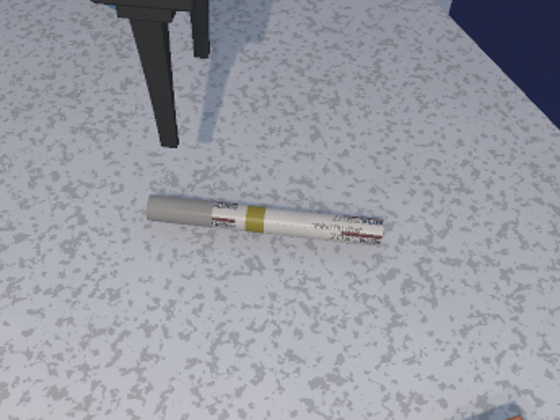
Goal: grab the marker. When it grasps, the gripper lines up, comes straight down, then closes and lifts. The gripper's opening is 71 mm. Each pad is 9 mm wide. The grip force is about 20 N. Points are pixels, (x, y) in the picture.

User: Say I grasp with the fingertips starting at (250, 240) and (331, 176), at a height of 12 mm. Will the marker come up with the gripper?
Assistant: No
